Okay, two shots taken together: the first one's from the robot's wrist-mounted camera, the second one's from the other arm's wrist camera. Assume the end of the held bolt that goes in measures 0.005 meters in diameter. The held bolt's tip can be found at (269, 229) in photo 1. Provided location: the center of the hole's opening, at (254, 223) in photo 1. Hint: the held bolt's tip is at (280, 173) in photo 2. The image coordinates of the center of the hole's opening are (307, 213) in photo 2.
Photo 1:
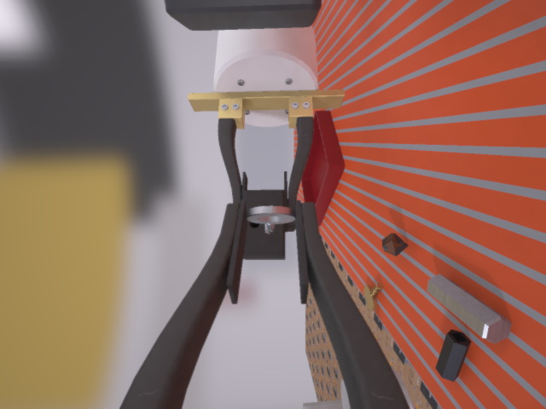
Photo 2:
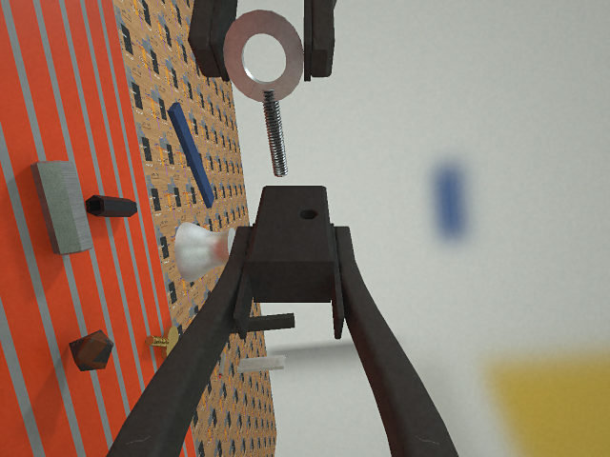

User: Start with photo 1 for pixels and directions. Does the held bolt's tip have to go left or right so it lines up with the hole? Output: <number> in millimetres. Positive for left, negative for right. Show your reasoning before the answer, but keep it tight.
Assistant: Leading end at (269, 229), hole at (254, 223)
Gap along the axis ≈ 12.2 mm
Pushed straight in, it lands at (269, 233)
Its miss has a component of 15.3 px right
Scale that way ≈ 1.67 px/mm
Offset = 15.3 / 1.67 = 9.2 mm
So: +9.2
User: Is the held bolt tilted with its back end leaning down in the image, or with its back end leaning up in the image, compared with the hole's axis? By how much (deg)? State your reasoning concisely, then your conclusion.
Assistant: Leading end at (269, 229)
30 mm back along its center line: (270, 217)
If it were straight, that would be at (265, 218)
The difference has a component of 0.4 px up in the image
At about 2.25 px/mm, that's 0.4 / 2.25 = 0.2 mm
Its back end leans asin(0.2 / 30) = 0° that way
So: 0°
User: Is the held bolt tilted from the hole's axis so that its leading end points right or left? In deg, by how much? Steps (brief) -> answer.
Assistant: Leading end at (269, 229)
30 mm back along its center line: (270, 217)
If it were straight, that would be at (265, 218)
The difference has a component of 5.1 px right
At about 2.3 px/mm, that's 5.1 / 2.3 = 2.2 mm
Its back end leans asin(2.2 / 30) = 4° that way, so its leading end points left
So: 4° left
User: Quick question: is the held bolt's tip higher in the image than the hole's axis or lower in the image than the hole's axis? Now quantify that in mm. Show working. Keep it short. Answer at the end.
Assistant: Leading end at (269, 229), hole at (254, 223)
Gap along the axis ≈ 12.2 mm
Pushed straight in, it lands at (269, 233)
Its miss has a component of 10.2 px down in the image
Scale that way ≈ 1.65 px/mm
Offset = 10.2 / 1.65 = 6.2 mm
So: 6.2 mm lower
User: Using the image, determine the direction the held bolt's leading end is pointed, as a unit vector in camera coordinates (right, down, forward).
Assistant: [-0.04, 0.27, 0.96]
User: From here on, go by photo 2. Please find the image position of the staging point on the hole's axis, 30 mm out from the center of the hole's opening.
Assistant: (308, 127)
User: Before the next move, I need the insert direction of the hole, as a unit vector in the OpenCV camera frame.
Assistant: [0.00, 0.78, 0.63]
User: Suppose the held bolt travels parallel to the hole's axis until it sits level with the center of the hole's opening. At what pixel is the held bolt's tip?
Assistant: (282, 203)
